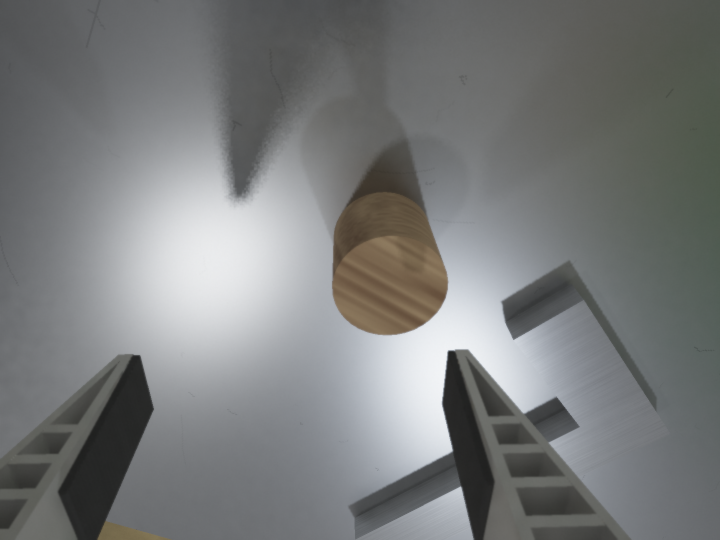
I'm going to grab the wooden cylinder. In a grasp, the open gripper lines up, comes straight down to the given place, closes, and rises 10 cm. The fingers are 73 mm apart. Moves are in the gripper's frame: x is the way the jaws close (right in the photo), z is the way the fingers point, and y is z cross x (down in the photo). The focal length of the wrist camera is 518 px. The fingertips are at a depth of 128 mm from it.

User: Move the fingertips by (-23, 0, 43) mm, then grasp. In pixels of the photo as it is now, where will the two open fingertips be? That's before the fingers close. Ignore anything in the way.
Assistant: (117, 292) and (348, 289)

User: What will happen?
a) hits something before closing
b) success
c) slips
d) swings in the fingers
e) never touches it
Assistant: a

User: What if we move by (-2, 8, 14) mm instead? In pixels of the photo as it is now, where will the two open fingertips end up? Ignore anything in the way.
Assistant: (161, 370) and (424, 365)

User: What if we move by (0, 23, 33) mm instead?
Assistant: (194, 366) and (420, 362)
